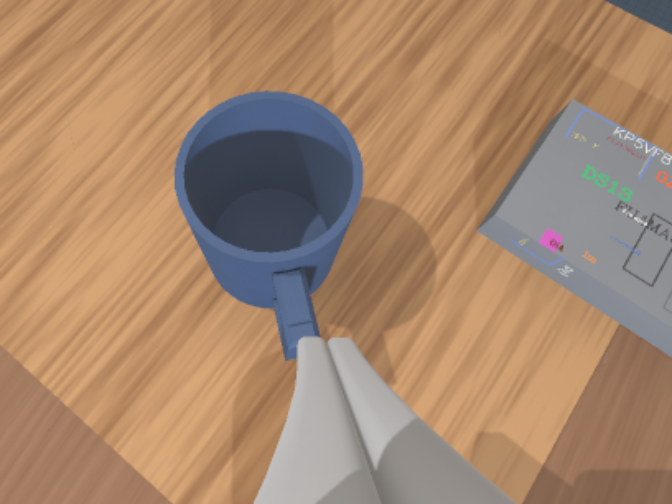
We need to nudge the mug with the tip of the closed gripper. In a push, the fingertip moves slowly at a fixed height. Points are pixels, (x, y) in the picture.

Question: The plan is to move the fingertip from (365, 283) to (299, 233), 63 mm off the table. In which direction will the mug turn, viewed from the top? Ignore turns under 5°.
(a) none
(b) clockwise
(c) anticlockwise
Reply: a
